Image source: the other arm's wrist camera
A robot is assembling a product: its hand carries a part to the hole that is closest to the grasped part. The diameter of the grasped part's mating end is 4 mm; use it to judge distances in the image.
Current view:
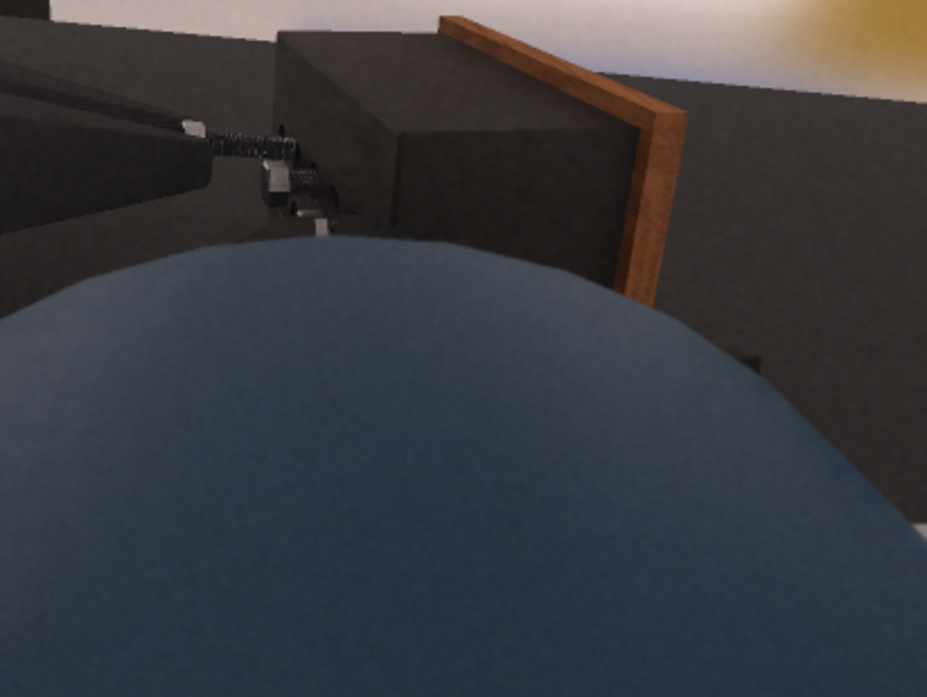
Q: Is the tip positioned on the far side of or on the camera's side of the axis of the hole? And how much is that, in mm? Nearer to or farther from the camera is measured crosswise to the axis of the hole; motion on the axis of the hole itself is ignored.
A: far side, 2 mm

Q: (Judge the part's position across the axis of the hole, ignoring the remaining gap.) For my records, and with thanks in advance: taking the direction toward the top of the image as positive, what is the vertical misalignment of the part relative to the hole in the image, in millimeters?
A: +2 mm

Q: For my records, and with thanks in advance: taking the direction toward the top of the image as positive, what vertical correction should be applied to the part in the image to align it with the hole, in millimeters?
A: -2 mm

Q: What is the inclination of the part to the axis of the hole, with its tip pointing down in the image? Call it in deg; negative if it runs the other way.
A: 4

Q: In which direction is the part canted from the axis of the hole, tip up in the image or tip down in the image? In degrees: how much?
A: down, 4°
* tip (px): (292, 148)
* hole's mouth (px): (296, 161)
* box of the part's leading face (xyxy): [289, 136, 295, 160]
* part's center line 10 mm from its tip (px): (233, 145)
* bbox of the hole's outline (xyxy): [293, 147, 300, 175]
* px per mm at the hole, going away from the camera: 1.5
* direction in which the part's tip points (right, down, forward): [0.95, 0.04, 0.30]

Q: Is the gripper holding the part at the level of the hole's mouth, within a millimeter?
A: yes
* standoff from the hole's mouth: 0 mm
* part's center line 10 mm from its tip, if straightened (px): (233, 149)
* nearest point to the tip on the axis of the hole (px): (295, 161)
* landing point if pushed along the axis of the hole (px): (294, 148)
